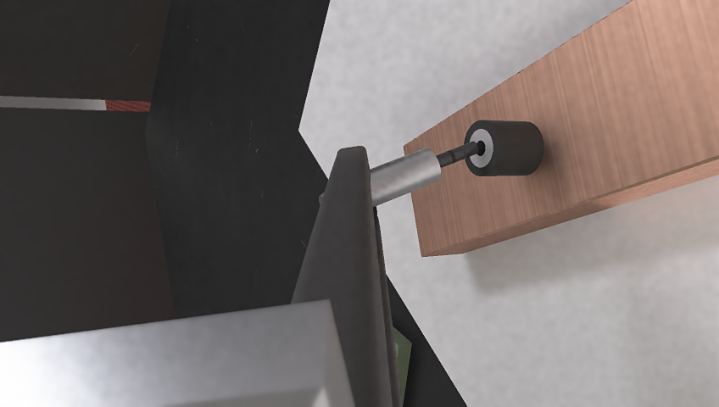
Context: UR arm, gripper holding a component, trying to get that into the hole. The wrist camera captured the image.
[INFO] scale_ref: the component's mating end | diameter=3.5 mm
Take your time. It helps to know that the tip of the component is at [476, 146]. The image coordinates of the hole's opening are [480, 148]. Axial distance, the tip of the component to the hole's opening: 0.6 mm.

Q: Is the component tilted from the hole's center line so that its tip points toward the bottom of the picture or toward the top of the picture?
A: Up
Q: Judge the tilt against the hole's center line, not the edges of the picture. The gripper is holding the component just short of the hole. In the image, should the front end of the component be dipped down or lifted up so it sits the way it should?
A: down
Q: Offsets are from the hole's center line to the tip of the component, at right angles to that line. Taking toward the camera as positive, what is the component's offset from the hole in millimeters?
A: -1 mm
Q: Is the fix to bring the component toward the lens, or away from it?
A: Toward the lens, 1 mm.
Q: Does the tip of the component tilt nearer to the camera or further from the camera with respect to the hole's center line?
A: Nearer
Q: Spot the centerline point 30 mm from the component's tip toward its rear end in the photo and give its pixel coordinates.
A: [376, 186]
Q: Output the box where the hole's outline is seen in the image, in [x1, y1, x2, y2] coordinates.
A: [475, 140, 485, 156]
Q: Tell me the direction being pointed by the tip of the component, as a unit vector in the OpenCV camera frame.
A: [0.88, -0.35, 0.32]
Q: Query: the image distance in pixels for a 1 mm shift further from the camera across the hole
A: 2.4
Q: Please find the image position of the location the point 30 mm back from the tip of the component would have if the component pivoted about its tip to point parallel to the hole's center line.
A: [376, 145]
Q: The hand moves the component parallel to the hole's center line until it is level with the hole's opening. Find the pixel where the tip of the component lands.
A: [478, 146]
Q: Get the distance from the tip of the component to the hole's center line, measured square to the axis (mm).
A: 1 mm
